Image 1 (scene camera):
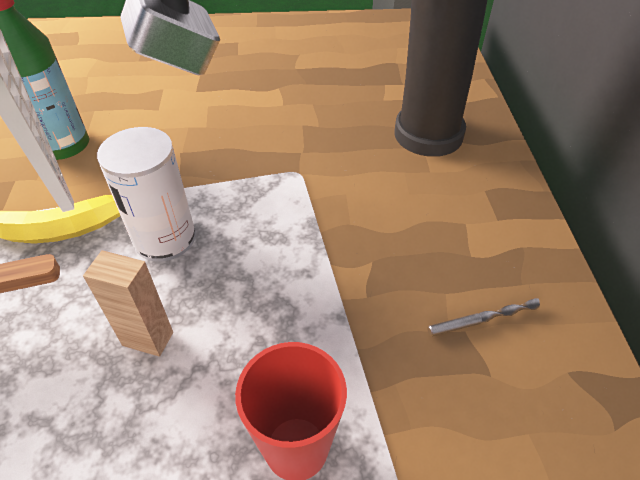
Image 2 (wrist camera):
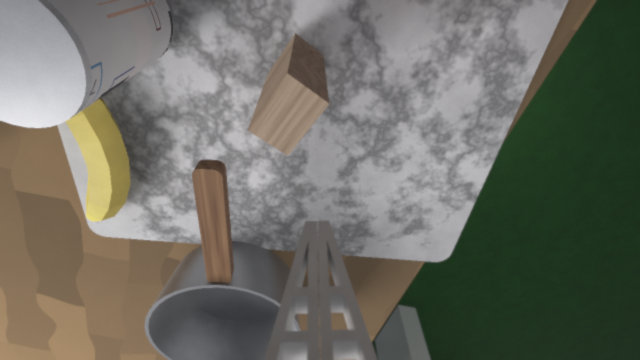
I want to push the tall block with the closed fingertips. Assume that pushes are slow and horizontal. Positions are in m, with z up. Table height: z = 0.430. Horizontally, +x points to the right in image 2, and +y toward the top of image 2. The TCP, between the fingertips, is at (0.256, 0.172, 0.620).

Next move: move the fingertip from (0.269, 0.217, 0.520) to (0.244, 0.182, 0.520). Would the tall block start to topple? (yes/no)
yes
